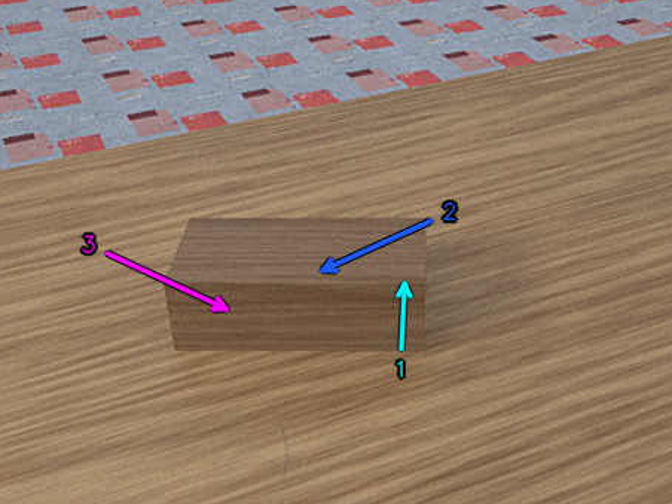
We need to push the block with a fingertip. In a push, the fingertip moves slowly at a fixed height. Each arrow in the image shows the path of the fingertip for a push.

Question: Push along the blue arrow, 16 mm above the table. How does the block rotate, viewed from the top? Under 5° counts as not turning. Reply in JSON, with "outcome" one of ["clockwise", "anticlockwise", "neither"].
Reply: {"outcome": "clockwise"}
